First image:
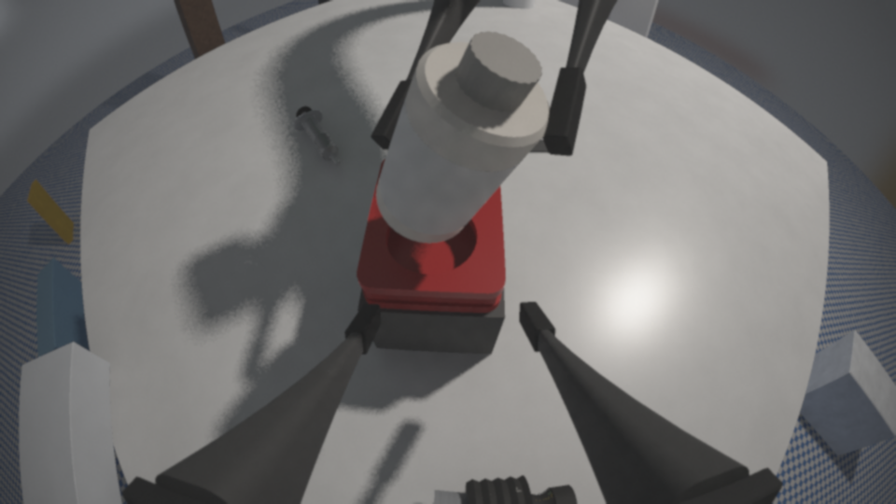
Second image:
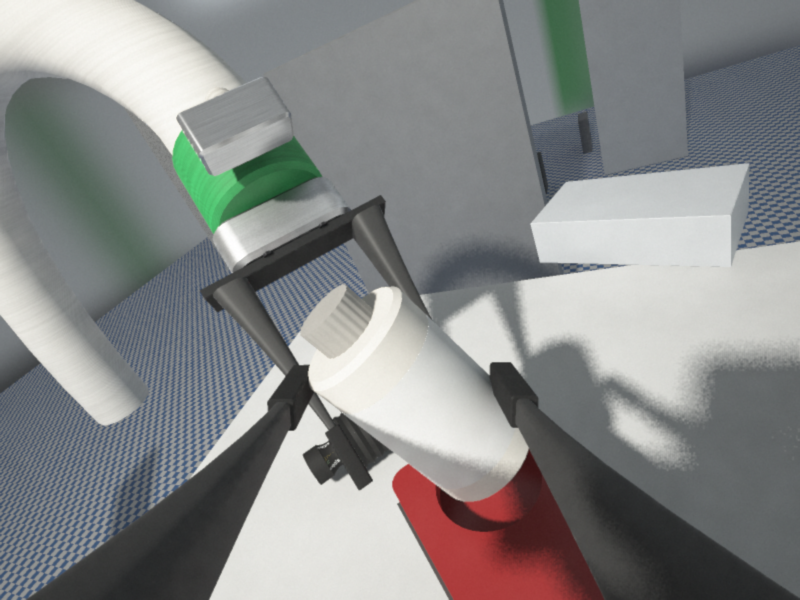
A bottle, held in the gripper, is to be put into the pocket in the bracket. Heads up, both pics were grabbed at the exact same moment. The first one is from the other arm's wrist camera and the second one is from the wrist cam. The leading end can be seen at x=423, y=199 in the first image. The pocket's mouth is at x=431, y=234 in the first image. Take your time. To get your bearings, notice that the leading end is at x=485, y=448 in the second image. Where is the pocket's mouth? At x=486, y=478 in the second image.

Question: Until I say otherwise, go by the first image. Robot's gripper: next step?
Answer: Tilt the bottle's upper end 17° to the left and 14° away from the viewer, pivoting on its leading end. Shift the bottle 2.8 mm to the right and 4.6 mm toward the viewer. Then push it straight in.
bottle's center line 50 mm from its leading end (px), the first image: x=462, y=132
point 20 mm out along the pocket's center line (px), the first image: x=430, y=208
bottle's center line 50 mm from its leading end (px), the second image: x=398, y=374
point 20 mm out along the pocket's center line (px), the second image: x=473, y=448
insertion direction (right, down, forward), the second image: [0.36, 0.80, 0.48]
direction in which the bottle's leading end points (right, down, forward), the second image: [0.68, 0.64, 0.35]
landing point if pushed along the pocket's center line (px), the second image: x=498, y=481
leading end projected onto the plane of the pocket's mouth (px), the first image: x=425, y=227
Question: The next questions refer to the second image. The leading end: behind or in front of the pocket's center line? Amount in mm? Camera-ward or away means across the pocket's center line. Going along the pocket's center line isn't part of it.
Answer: in front, 3.1 mm
